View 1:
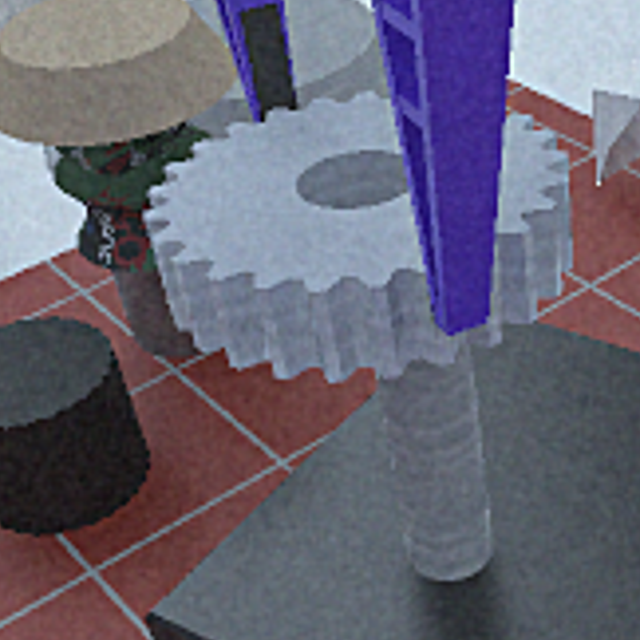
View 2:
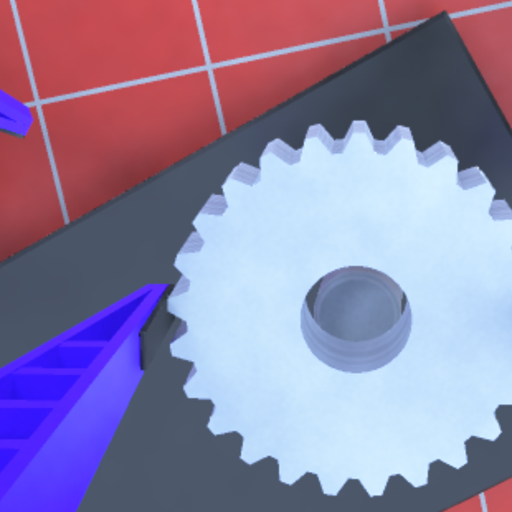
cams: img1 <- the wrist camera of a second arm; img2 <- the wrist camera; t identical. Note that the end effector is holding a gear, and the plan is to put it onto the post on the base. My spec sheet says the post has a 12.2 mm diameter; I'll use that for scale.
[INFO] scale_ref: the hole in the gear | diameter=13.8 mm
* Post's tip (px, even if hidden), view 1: (410, 275)
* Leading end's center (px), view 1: (372, 264)
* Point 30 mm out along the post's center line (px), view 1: (373, 30)
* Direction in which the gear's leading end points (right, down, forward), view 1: [0.06, 0.76, 0.65]
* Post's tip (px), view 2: (356, 316)
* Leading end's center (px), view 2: (356, 292)
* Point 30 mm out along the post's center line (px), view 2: (340, 405)
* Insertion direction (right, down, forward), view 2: [0.07, -0.13, 0.99]
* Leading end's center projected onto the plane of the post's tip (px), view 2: (357, 285)
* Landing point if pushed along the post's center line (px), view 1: (376, 287)

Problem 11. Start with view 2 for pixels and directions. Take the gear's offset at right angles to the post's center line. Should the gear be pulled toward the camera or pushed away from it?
pushed

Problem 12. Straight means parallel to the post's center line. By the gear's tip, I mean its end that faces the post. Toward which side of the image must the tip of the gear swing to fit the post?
Right

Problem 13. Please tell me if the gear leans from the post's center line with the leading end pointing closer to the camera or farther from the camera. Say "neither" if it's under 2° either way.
neither
